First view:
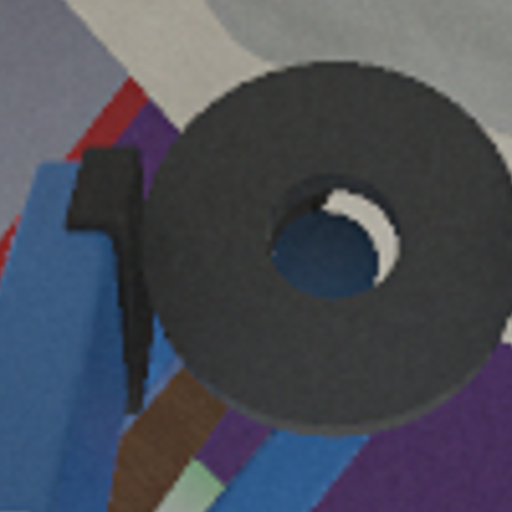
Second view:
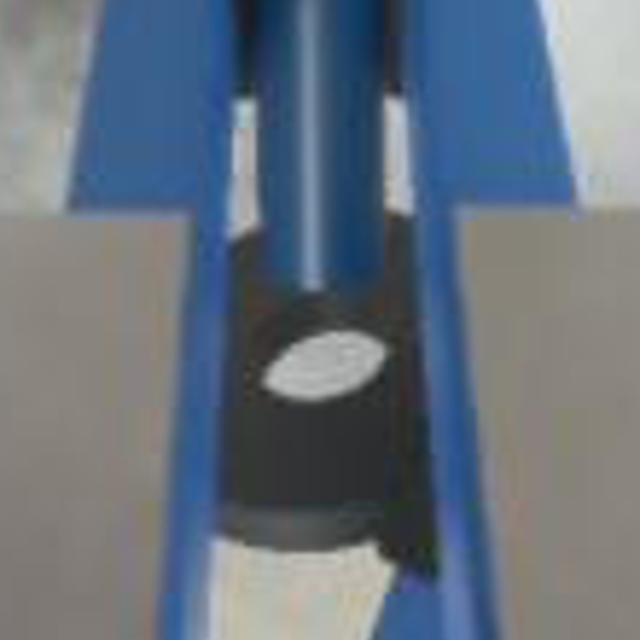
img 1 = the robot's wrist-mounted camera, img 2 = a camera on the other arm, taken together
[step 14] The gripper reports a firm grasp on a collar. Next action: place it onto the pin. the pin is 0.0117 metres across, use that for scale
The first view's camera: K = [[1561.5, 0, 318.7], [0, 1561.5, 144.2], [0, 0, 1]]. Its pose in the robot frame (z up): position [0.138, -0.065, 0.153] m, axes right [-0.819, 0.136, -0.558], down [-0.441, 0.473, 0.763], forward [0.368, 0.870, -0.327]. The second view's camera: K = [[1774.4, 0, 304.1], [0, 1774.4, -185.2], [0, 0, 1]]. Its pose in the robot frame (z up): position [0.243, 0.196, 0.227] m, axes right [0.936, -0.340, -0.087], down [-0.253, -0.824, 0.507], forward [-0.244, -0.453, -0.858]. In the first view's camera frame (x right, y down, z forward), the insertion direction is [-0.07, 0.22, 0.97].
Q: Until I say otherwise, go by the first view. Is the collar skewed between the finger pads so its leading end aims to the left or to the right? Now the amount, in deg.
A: 0 deg
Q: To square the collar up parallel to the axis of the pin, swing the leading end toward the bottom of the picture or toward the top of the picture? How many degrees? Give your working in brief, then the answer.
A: Leading end at (333, 252)
10 mm back along its center line: (333, 218)
If it were straight, that would be at (341, 236)
The difference has a component of 18.1 px toward the top of the picture
At about 10.31 px/mm, that's 18.1 / 10.31 = 1.8 mm
Its back end leans asin(1.8 / 10) = 10° that way, so its leading end points toward the bottom of the picture
=> 10 deg up
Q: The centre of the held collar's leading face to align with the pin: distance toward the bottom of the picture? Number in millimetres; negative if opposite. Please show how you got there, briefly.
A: Leading end at (333, 252), pin at (325, 263)
Gap along the axis ≈ 10.8 mm
Pushed straight on, it lands at (325, 267)
Its miss has a component of 3.5 px toward the bottom of the picture
Scale that way ≈ 9.14 px/mm
Offset = 3.5 / 9.14 = 0.4 mm
=> -0.4
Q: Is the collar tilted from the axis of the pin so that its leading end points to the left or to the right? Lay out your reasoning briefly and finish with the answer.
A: Leading end at (333, 252)
10 mm back along its center line: (333, 218)
If it were straight, that would be at (341, 236)
The difference has a component of 8.2 px to the left
At about 10.42 px/mm, that's 8.2 / 10.42 = 0.8 mm
Its back end leans asin(0.8 / 10) = 5° that way, so its leading end points to the right
=> right
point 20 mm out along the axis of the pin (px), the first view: (340, 233)
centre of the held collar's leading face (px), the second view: (320, 344)
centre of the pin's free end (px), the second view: (322, 249)
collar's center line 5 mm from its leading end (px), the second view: (330, 381)
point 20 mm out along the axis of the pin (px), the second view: (324, 417)
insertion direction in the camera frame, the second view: [-0.01, -0.91, -0.41]
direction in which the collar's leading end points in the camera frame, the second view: [-0.19, -0.86, -0.48]
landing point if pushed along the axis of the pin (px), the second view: (319, 251)
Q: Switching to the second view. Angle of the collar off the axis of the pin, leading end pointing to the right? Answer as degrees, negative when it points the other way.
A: -10
